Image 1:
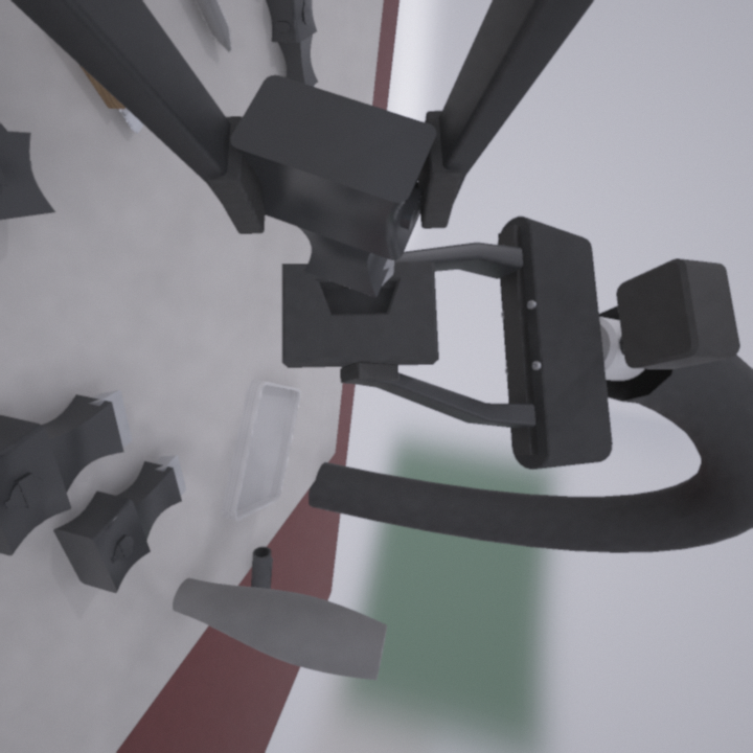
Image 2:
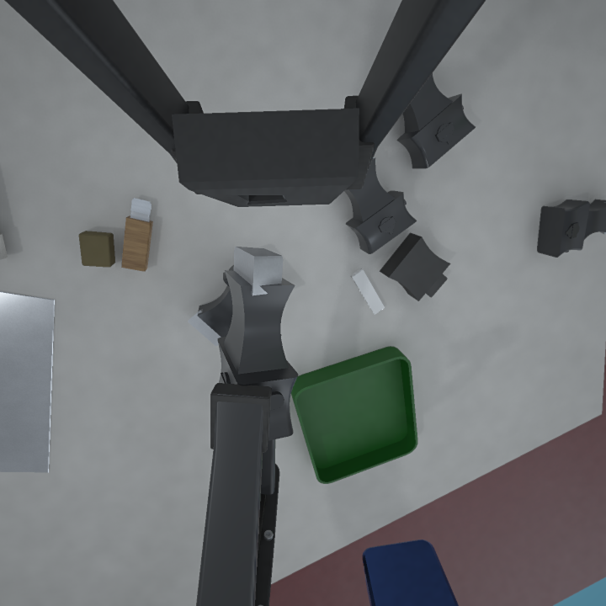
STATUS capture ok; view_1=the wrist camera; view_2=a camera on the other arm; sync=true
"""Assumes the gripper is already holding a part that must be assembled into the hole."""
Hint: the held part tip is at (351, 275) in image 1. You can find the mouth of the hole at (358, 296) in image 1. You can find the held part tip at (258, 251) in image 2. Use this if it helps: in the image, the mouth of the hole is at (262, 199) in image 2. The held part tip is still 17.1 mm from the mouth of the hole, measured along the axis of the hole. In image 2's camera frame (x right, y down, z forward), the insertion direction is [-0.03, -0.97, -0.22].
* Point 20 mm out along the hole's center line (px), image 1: (358, 278)
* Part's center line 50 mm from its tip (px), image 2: (252, 379)
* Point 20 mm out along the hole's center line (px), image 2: (265, 260)
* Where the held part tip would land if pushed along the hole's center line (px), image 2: (255, 200)
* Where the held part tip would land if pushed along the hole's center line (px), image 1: (352, 290)
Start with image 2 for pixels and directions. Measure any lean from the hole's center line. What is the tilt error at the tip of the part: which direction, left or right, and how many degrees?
Right, 6°
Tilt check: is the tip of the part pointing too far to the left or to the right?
right
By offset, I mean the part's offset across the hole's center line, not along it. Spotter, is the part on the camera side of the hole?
No
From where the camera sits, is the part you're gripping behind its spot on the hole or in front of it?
Behind
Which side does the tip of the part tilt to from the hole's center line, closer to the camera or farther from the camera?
Closer
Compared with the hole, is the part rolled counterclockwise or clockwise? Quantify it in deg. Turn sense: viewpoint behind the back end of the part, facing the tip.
Clockwise, 24 degrees
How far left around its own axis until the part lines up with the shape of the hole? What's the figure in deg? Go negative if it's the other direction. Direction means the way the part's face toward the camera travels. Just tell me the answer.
24
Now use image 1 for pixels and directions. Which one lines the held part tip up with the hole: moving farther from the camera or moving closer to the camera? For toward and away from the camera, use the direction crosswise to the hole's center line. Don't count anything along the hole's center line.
Closer
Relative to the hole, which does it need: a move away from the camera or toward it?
toward
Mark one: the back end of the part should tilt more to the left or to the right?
right
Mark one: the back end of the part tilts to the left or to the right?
left
